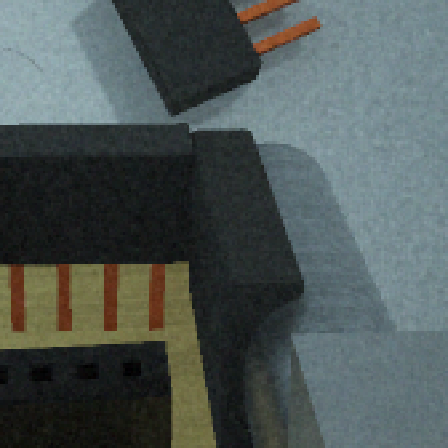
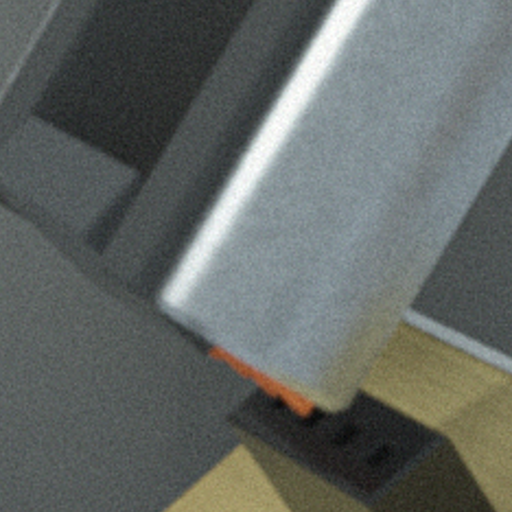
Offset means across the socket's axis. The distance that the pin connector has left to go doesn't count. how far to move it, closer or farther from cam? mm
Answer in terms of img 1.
closer, 1.7 mm

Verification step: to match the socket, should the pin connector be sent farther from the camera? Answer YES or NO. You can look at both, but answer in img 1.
NO

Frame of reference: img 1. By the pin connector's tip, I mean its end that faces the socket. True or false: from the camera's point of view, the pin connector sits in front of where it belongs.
False

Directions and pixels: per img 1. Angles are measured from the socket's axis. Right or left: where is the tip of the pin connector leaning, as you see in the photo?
left

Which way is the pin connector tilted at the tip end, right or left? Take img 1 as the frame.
Left

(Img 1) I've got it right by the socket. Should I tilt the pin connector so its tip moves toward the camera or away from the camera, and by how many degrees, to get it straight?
Tip away from the camera, 10°

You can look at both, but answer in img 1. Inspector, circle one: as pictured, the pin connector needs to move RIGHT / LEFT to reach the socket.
Left

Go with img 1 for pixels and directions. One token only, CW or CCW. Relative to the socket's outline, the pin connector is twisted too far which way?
CW

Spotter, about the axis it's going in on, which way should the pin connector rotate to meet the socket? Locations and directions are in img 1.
Counterclockwise
